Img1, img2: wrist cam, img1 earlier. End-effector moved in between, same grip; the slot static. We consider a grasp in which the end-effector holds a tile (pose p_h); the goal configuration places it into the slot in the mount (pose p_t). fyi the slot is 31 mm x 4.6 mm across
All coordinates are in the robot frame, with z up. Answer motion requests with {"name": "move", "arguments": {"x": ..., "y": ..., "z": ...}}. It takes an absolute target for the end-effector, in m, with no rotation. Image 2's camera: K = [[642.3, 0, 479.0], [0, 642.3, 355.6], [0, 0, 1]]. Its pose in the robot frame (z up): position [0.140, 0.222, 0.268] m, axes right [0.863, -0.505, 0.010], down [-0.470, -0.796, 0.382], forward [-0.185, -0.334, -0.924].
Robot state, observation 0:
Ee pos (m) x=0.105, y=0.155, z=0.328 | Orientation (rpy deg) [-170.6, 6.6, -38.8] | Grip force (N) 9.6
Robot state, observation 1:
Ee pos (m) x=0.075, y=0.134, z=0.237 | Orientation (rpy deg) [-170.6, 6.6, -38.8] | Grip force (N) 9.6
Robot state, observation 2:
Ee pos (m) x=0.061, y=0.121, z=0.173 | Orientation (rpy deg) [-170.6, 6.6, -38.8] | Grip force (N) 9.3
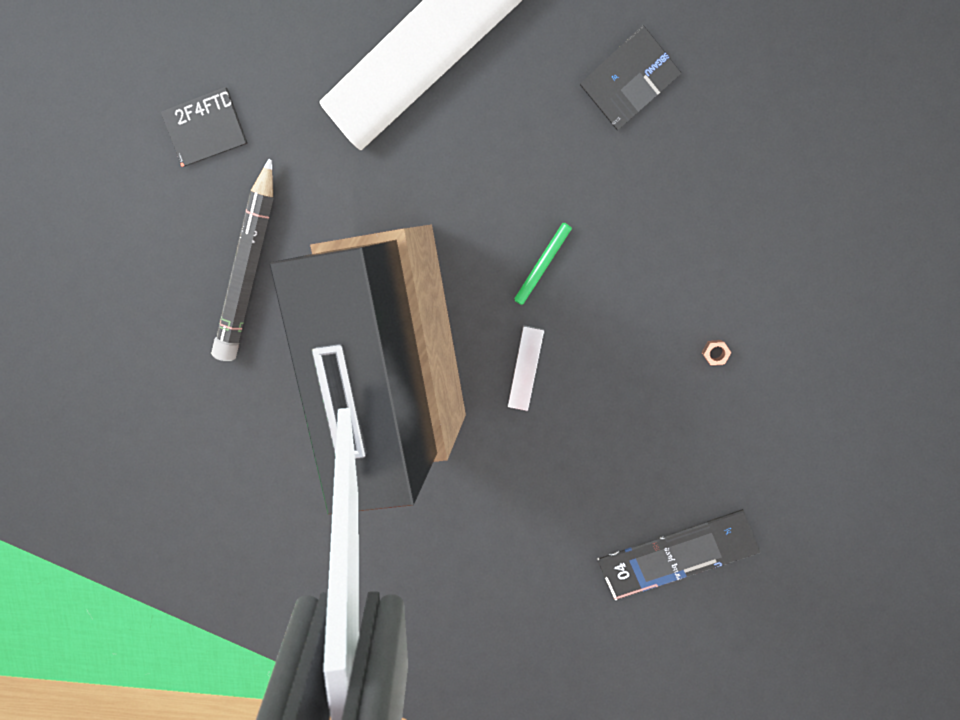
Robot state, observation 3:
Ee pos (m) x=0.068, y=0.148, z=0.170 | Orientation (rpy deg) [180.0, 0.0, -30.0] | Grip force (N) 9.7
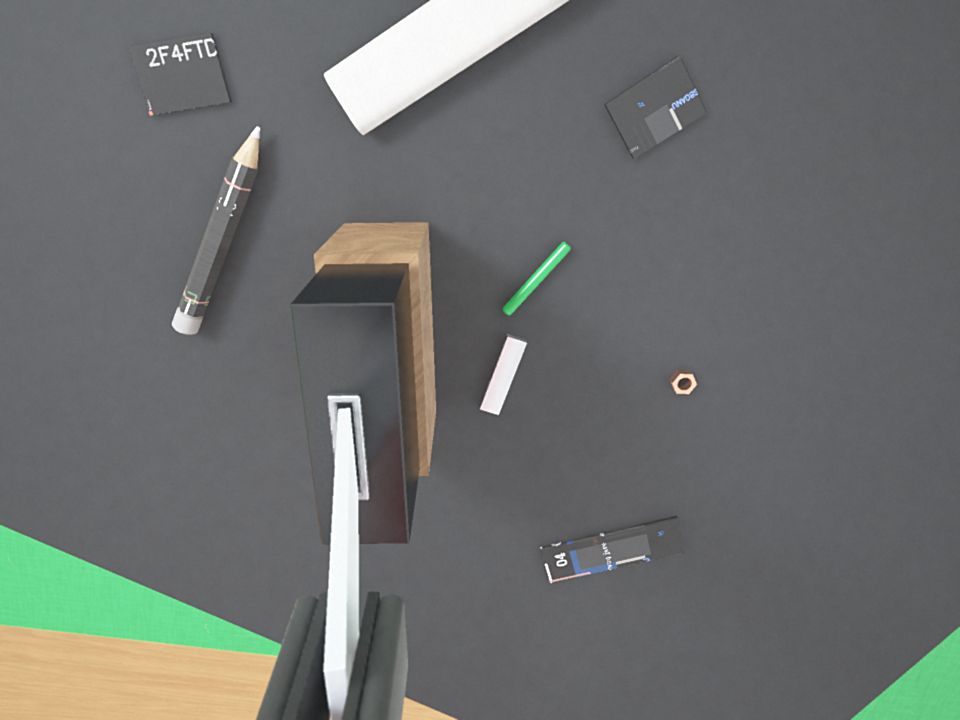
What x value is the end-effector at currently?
0.068 m

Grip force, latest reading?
9.7 N
